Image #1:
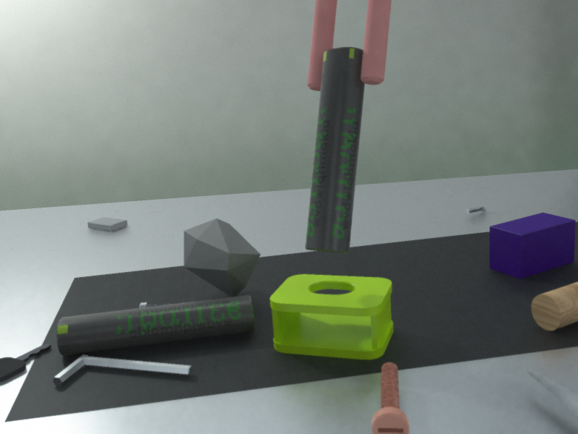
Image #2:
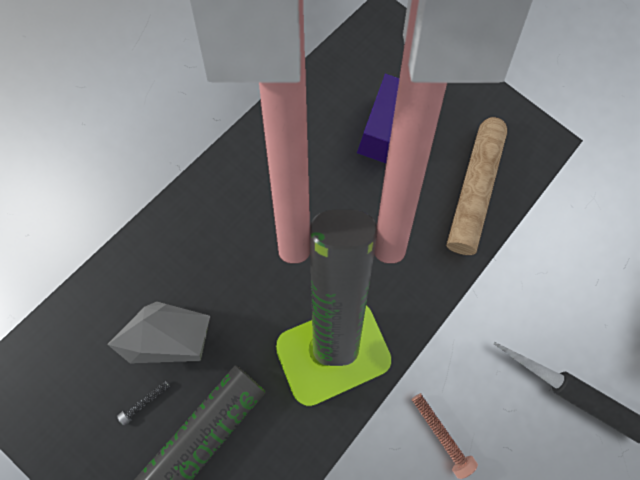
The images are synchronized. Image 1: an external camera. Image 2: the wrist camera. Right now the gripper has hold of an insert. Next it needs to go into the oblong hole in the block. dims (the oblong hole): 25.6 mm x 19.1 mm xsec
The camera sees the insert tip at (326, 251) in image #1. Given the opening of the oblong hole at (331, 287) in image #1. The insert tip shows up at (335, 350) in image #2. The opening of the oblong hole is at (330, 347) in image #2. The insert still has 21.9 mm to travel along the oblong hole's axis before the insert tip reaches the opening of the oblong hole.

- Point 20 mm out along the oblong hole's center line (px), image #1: (329, 253)
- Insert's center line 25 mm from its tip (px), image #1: (331, 205)
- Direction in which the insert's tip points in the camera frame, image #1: [-0.10, 0.99, -0.05]
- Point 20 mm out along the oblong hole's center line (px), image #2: (334, 344)
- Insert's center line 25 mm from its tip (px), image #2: (337, 329)
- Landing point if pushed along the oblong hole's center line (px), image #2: (331, 352)
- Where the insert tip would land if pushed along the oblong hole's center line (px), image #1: (329, 289)
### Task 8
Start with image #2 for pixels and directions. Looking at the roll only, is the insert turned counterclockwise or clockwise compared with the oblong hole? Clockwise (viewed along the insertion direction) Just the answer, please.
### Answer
Clockwise
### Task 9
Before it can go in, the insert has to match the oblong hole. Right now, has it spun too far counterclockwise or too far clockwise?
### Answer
clockwise
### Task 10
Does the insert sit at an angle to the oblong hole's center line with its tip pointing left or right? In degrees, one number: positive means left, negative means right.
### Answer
-5
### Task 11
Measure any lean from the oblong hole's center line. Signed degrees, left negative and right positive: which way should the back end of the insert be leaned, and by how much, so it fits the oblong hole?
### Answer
+5°
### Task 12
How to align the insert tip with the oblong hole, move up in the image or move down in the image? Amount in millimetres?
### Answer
Up, 3.1 mm
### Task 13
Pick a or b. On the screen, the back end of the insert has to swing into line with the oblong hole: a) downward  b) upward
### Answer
a
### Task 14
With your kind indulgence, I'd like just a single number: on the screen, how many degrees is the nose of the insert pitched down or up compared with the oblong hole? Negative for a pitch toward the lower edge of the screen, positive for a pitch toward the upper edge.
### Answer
-20°
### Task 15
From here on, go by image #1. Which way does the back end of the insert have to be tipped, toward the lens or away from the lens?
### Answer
Toward the lens
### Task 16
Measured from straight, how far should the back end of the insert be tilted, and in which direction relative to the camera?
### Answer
19°, toward the camera
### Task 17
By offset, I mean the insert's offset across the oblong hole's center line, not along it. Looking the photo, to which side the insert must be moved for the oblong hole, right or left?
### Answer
Right
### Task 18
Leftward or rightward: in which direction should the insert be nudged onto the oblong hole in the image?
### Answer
Rightward
